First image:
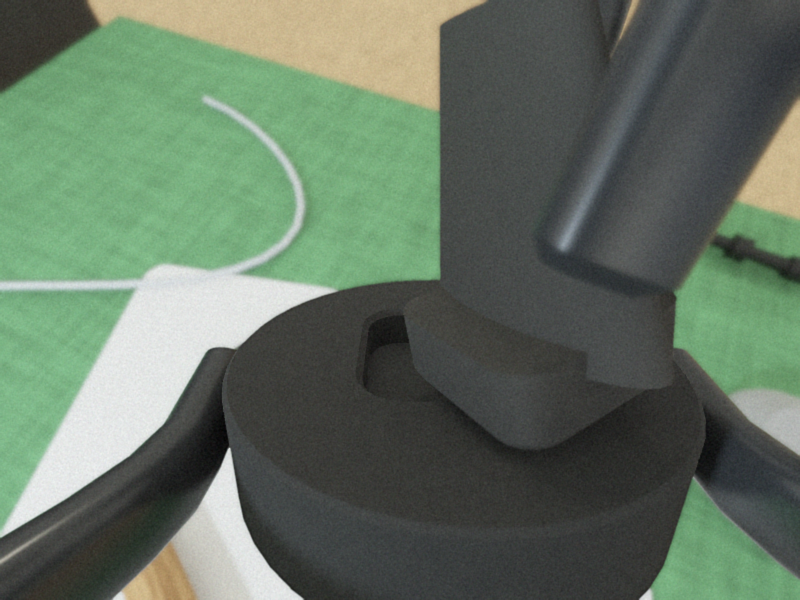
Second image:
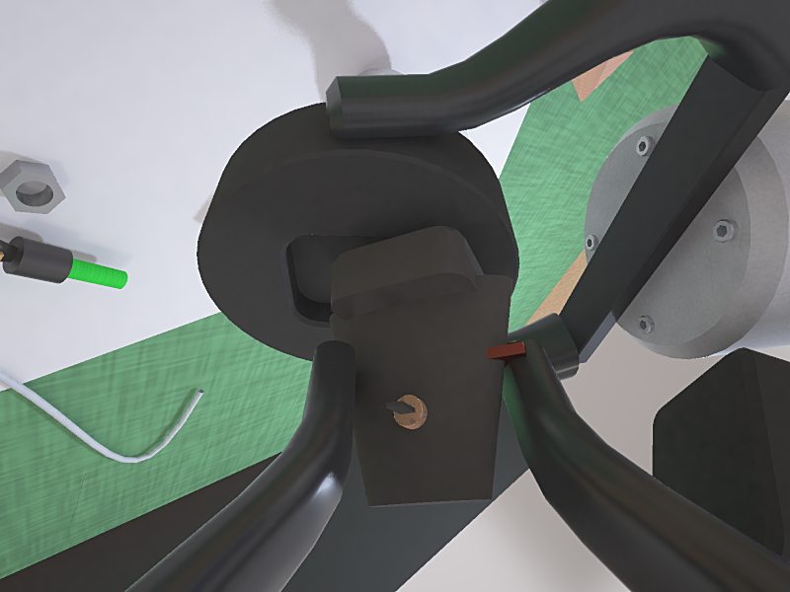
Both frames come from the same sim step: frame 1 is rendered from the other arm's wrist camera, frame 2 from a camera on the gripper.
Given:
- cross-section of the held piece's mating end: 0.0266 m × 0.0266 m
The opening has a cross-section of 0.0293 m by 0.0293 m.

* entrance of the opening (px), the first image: (454,345)
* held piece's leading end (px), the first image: (532,366)
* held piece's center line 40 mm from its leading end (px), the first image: (505,39)
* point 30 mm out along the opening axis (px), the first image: (466,154)
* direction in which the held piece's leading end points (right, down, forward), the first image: [0.19, 0.90, 0.39]
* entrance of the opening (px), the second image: (356,287)
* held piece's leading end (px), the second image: (413,271)
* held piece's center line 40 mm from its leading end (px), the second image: (426,481)
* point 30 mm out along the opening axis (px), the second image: (349,413)
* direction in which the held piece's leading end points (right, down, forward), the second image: [-0.03, -0.88, 0.47]
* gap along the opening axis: 3.0 mm
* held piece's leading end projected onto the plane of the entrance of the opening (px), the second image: (412,260)
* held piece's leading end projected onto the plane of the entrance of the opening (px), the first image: (529,385)

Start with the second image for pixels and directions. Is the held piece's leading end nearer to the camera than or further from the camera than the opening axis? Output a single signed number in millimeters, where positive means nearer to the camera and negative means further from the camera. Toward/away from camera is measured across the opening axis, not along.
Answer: 8.6

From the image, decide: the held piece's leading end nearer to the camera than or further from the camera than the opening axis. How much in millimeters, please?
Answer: nearer, 8.6 mm

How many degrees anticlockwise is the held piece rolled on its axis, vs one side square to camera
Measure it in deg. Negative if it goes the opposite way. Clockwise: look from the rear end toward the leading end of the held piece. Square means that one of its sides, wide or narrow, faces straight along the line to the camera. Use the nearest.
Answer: 20

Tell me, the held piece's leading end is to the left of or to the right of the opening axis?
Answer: right

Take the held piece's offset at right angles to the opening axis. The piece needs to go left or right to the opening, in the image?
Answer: Left

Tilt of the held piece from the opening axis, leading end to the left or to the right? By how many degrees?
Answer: left, 1°

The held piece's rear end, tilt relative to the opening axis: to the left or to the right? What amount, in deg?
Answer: right, 1°

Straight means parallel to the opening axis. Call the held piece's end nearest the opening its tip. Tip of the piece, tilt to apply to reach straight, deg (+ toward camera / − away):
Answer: -11°

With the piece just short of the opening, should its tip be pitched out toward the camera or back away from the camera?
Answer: Back away from the camera

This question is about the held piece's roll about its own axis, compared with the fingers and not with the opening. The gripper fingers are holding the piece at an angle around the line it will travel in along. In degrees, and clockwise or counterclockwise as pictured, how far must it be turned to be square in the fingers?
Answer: 26 degrees, clockwise

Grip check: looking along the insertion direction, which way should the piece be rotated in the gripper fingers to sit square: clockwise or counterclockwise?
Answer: Clockwise

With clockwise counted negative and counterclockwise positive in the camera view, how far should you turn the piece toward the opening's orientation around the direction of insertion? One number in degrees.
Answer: -28°

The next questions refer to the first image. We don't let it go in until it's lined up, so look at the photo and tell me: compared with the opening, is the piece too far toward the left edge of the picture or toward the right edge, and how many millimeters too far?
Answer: Toward the right edge, 11.6 mm
